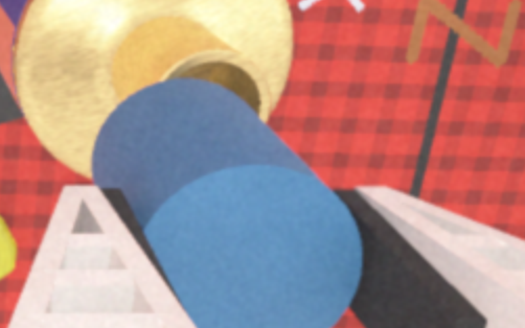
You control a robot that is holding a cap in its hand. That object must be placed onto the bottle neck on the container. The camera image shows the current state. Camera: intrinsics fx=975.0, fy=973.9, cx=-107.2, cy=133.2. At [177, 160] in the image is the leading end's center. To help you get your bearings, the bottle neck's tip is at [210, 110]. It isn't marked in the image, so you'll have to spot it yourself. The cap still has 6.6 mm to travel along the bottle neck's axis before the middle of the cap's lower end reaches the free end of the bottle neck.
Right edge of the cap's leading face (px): [264, 161]
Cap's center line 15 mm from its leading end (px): [207, 208]
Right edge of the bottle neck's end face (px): [271, 109]
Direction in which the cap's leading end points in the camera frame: [0.06, -0.32, 0.95]
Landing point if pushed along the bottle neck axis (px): [160, 141]
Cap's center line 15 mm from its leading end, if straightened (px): [222, 211]
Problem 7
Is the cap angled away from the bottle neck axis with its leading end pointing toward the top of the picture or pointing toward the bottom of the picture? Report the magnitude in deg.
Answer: 1 deg down
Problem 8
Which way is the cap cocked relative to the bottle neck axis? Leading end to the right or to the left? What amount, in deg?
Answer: 6 deg right
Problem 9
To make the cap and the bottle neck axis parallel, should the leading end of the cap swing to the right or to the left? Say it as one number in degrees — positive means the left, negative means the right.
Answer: 6
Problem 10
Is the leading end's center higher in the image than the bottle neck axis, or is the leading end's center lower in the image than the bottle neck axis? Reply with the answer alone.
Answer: Lower
